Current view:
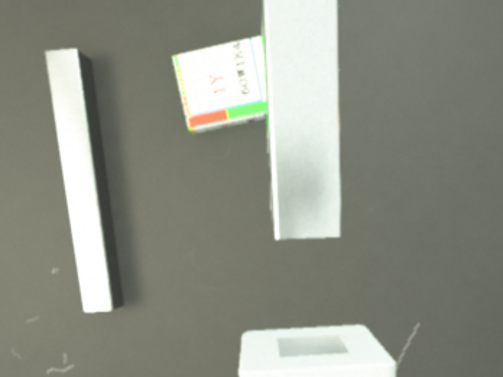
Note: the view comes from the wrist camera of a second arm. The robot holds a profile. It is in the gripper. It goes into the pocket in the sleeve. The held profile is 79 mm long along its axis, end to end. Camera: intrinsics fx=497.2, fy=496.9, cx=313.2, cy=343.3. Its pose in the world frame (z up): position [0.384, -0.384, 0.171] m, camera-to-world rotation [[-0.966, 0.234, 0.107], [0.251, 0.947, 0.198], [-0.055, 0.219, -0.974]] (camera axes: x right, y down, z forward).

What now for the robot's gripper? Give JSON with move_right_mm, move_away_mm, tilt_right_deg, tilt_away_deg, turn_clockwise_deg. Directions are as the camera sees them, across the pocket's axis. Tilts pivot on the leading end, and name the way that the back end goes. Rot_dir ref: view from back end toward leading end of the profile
{"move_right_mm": 0.4, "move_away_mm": -0.2, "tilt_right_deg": 0, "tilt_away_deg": 0, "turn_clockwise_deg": 0}
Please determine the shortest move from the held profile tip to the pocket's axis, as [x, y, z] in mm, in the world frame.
[-0.4, 0.1, 0.2]
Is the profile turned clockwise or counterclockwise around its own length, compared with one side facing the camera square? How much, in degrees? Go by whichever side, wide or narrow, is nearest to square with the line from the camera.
Counterclockwise, 5°
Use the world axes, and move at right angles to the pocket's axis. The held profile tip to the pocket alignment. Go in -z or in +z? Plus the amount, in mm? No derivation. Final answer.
+z, 0.2 mm
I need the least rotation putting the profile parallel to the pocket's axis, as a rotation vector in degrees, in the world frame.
[0, 0, 0]
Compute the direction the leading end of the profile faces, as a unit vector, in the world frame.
[0.23, 0.97, -0.07]
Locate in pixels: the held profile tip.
(305, 235)
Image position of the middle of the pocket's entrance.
(311, 345)
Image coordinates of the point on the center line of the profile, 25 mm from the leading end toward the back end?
(299, 56)
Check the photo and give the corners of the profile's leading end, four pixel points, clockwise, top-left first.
(272, 234), (332, 231), (342, 236), (274, 239)
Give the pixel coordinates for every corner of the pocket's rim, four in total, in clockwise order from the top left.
(276, 338), (338, 334), (349, 353), (279, 357)
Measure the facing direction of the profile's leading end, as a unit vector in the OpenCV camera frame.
[0.03, 0.96, 0.29]
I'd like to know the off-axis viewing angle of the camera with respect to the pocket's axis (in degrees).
73°
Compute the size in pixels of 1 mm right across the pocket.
6.0
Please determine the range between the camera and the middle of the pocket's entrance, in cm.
8.3 cm
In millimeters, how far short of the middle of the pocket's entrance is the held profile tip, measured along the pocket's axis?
18.0 mm
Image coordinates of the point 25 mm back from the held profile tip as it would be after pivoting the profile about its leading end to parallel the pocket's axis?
(299, 56)
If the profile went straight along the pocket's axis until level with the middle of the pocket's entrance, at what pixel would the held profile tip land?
(308, 344)
